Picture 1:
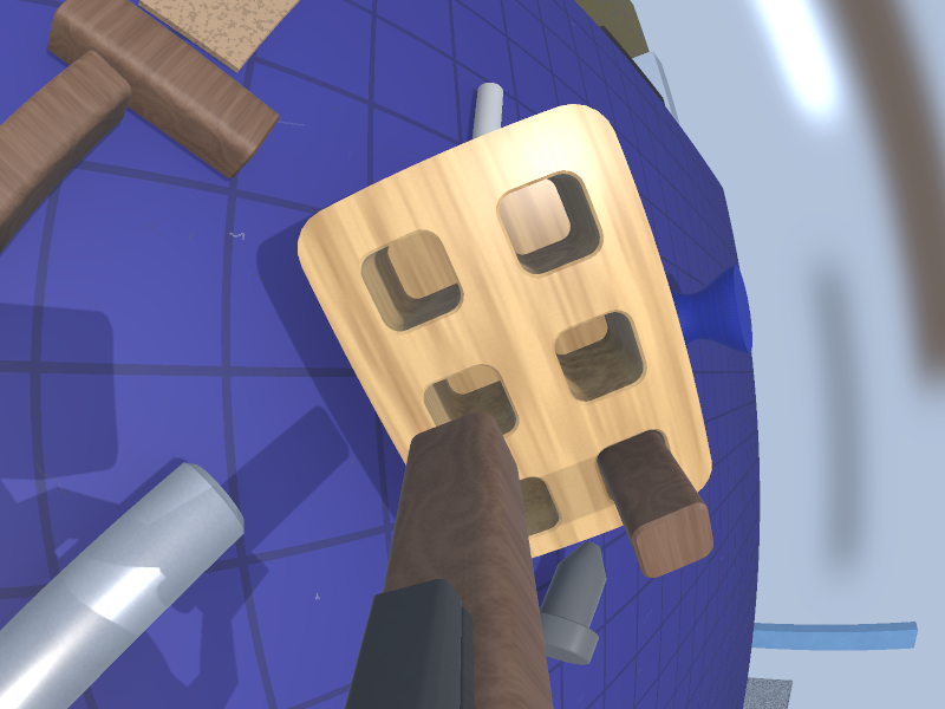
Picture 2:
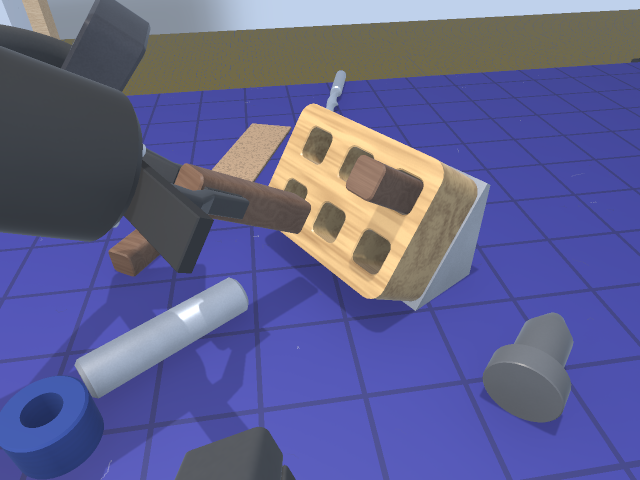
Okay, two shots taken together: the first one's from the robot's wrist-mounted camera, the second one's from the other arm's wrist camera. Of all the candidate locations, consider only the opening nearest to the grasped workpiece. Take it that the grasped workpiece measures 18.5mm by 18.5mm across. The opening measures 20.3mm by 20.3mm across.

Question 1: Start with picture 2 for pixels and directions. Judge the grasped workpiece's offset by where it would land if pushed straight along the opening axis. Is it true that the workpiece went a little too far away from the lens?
Yes
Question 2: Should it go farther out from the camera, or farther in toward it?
Farther in toward the camera, 1.8 mm.
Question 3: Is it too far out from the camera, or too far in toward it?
Too far out from the camera, 1.8 mm.
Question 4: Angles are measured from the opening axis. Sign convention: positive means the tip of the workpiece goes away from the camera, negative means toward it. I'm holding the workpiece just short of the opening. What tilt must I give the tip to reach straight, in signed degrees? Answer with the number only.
-2
